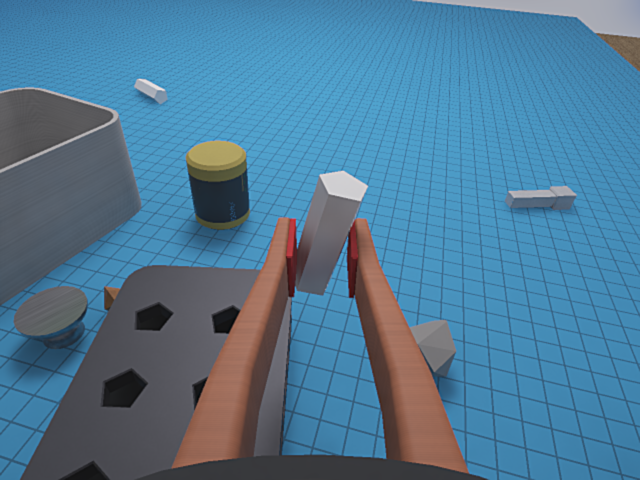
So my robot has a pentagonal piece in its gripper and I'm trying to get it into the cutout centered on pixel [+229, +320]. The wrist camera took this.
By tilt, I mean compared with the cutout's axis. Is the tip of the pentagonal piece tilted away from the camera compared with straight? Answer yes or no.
yes
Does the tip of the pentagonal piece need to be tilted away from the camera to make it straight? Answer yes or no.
no
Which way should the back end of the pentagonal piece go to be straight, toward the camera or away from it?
Away from the camera, by 3°.
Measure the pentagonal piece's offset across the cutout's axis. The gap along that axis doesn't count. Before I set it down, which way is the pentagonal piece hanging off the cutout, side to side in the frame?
Right
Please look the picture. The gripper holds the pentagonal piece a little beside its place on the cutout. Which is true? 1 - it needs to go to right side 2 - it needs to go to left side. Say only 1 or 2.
2
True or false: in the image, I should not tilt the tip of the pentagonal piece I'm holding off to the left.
True
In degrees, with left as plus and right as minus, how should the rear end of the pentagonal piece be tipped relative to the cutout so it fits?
+11°
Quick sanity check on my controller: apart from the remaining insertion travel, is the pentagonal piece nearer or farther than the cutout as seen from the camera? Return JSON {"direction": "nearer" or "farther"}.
{"direction": "nearer"}
